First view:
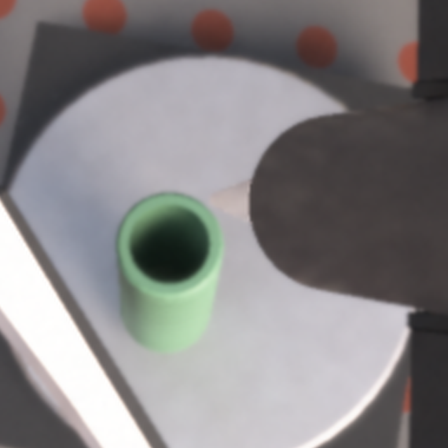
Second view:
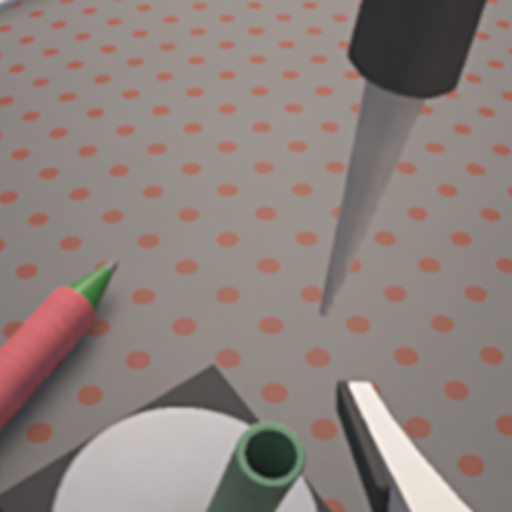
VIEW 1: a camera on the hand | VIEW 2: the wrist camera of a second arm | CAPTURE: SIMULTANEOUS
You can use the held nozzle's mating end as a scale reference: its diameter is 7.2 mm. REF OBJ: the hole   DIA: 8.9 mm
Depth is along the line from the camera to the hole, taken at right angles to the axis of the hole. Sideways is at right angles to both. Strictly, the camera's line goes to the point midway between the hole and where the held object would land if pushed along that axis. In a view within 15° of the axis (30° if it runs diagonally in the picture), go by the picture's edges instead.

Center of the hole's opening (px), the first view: (169, 243)
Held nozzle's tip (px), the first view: (217, 199)
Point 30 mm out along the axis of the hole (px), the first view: (173, 179)
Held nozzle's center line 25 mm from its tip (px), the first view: (291, 201)
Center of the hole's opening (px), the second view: (271, 454)
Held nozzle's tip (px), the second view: (324, 313)
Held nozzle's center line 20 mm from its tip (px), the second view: (364, 188)
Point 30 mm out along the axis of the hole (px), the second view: (316, 372)
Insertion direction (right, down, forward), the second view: [-0.17, 0.44, 0.88]
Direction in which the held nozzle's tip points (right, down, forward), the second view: [-0.17, 0.68, 0.71]
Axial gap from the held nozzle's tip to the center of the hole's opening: 37 mm
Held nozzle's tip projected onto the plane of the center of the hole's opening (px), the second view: (267, 425)
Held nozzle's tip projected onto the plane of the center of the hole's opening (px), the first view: (204, 275)

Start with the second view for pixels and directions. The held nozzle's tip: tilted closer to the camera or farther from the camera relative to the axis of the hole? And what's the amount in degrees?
15.5° closer

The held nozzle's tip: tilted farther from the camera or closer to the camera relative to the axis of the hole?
Closer

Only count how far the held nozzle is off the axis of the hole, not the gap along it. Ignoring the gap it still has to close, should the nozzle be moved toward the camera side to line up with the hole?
Yes

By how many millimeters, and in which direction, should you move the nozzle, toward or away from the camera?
4 mm toward the camera

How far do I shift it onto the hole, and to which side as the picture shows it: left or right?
3 mm to the right

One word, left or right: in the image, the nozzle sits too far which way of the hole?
left

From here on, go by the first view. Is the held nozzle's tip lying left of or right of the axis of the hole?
Right
